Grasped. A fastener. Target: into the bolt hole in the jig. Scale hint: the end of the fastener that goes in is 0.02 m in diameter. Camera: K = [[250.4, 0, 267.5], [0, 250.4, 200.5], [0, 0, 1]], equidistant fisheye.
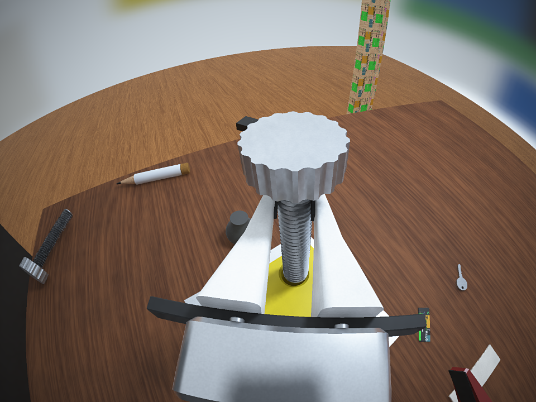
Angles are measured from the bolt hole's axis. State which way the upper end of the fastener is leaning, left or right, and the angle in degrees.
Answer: Left, 4.4 degrees
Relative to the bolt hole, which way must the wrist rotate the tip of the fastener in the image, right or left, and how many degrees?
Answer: Left, 4.4 degrees
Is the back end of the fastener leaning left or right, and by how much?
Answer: Left, 4.4°
